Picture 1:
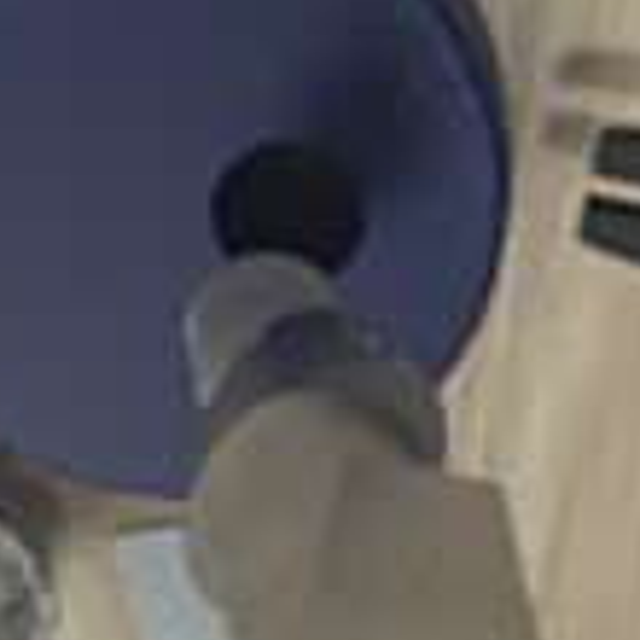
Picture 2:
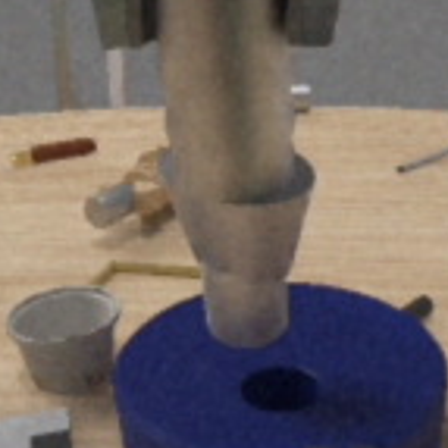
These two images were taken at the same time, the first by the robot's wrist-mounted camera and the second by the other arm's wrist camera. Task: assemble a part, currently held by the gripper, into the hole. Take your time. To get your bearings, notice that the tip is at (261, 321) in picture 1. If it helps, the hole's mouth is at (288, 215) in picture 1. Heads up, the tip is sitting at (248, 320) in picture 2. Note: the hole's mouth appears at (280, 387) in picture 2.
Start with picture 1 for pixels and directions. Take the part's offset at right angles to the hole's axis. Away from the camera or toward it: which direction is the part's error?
Away from the camera.
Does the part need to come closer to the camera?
Yes.
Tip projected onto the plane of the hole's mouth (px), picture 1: (277, 267)
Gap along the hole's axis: 16.2 mm
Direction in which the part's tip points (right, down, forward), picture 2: [-0.02, 0.68, 0.73]
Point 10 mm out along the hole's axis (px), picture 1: (279, 246)
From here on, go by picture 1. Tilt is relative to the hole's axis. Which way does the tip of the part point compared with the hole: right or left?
Left
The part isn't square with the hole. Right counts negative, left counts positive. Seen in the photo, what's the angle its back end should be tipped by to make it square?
15°
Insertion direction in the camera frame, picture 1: [0.07, -0.43, 0.90]
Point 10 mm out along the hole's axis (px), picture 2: (280, 348)
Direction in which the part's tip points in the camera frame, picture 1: [-0.17, -0.47, 0.86]
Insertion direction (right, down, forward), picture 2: [-0.03, 0.85, 0.53]
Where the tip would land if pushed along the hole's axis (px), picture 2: (250, 385)
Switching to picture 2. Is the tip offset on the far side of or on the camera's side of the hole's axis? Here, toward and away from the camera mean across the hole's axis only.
Far side
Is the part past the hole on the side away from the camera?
Yes
